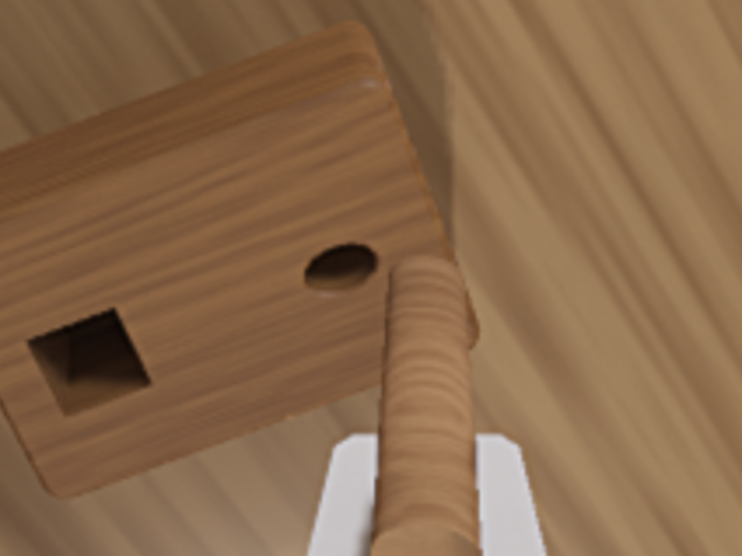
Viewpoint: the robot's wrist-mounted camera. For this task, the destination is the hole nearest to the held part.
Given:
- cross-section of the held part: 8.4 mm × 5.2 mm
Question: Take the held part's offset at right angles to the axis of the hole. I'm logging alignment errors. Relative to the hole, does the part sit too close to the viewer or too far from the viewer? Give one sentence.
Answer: It sits too close to the viewer.
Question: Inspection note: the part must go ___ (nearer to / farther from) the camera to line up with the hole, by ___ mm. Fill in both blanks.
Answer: Farther from, 6 mm
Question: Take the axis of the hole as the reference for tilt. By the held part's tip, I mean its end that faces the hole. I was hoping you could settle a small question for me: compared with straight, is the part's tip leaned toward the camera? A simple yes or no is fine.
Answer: No
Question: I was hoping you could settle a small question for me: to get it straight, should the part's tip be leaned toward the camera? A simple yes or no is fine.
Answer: Yes
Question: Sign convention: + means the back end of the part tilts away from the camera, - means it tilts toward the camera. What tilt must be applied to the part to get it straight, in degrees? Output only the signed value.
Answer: +10
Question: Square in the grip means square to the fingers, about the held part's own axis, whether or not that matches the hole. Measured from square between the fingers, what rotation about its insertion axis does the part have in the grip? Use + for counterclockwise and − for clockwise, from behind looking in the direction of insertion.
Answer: -7°
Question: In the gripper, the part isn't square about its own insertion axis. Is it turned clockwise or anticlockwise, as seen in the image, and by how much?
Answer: clockwise, 7°
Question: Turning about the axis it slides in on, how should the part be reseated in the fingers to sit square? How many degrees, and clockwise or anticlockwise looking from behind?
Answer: 7 degrees anticlockwise
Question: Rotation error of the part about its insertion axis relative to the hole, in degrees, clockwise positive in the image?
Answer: +27
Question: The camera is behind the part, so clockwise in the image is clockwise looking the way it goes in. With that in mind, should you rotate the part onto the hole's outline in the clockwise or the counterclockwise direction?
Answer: Rotate it in the counterclockwise direction.
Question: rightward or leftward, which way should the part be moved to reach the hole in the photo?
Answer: leftward
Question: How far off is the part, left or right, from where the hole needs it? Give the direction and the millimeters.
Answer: 9 mm right
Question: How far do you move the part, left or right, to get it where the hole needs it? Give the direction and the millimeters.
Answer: 9 mm left
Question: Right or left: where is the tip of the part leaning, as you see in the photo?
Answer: right
